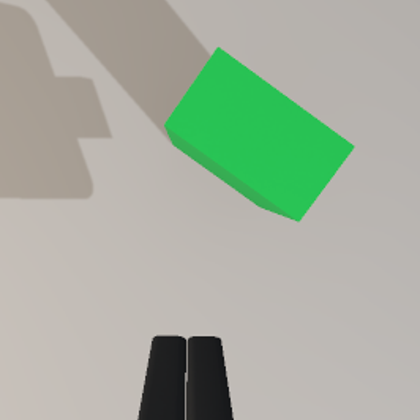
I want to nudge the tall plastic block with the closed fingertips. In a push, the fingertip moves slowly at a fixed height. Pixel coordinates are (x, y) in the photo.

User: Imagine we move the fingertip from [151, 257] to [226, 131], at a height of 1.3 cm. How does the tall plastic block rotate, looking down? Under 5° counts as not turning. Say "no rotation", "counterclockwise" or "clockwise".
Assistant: clockwise
